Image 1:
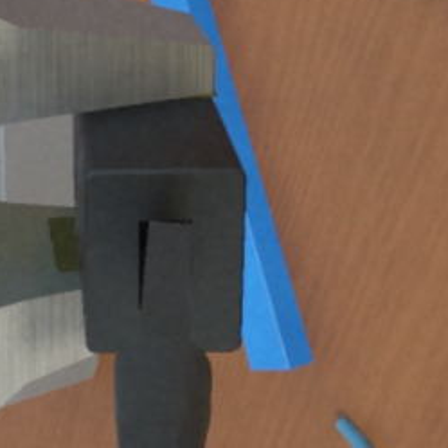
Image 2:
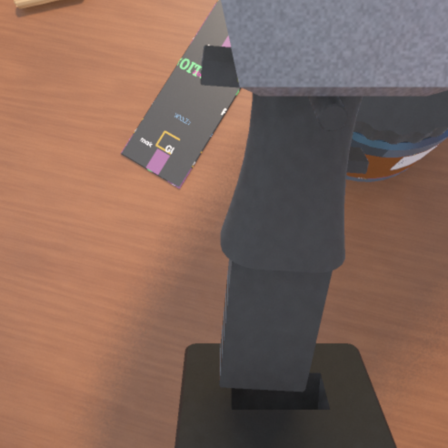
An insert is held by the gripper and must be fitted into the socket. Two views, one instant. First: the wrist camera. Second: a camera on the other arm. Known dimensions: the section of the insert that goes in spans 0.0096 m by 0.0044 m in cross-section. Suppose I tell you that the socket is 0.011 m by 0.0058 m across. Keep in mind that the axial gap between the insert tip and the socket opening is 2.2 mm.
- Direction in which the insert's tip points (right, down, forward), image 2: [-0.07, 0.87, 0.48]
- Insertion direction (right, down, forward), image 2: [0.00, 0.94, 0.33]
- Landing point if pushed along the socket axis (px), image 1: x=167, y=248
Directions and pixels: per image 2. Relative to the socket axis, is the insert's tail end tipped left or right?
Right
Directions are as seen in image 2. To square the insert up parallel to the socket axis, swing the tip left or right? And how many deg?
Right, 5 deg
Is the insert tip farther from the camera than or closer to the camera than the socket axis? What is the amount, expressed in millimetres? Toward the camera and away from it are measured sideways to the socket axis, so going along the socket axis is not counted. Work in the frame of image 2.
0.0 mm
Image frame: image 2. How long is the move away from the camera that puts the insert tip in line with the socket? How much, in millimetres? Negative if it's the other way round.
0.0
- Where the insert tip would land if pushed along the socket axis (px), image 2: x=260, y=388
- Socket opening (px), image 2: x=278, y=390
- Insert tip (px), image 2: x=260, y=373
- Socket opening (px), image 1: x=164, y=265
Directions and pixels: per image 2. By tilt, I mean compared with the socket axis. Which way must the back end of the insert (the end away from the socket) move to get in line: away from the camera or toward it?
Away from the camera
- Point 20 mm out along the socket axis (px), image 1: x=193, y=392
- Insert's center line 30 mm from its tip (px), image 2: x=298, y=136
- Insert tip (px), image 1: x=170, y=259
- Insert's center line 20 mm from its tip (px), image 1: x=161, y=401
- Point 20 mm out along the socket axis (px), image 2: x=285, y=234
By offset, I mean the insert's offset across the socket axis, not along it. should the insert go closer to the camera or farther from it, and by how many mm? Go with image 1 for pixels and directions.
farther from the camera, 2.0 mm
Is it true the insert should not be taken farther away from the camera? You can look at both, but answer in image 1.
No
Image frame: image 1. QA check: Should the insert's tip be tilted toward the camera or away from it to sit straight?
The tip should be tilted 2° away from the camera.
